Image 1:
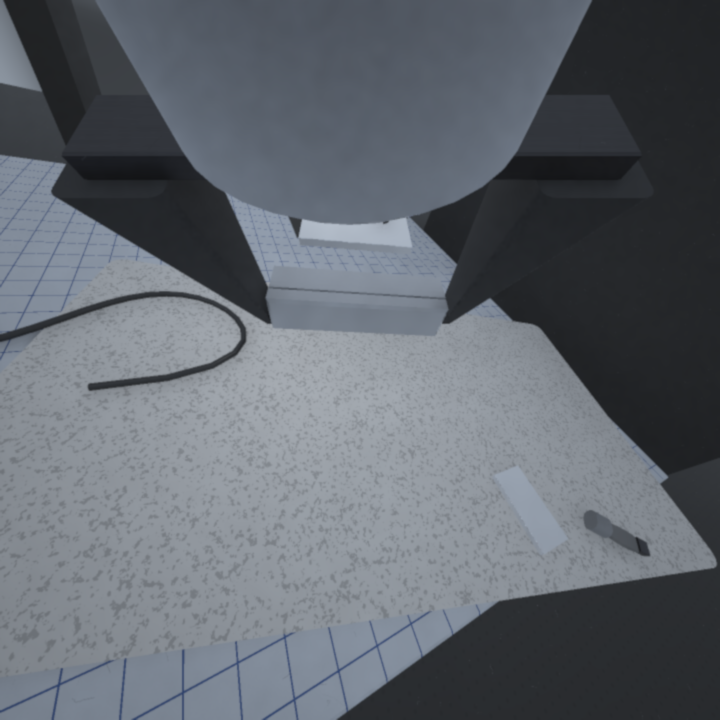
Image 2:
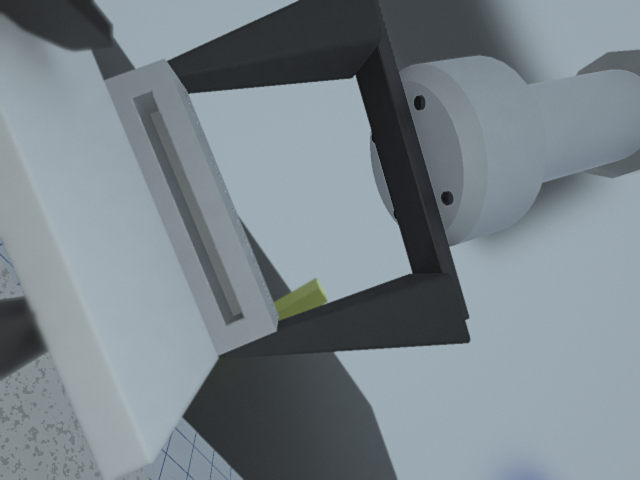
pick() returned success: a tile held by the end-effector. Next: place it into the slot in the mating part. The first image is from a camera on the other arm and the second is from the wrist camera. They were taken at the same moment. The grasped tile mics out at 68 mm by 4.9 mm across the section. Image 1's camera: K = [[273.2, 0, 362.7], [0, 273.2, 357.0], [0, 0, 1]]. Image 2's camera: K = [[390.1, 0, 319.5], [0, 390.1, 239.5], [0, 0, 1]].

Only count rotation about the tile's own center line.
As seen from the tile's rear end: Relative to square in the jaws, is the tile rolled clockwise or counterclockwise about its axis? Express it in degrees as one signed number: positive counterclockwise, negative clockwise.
22
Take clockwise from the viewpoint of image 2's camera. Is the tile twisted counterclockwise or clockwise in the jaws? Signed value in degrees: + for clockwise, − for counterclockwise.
-22
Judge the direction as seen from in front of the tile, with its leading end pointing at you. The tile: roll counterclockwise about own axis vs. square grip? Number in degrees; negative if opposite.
-22
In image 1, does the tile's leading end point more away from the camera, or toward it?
Toward
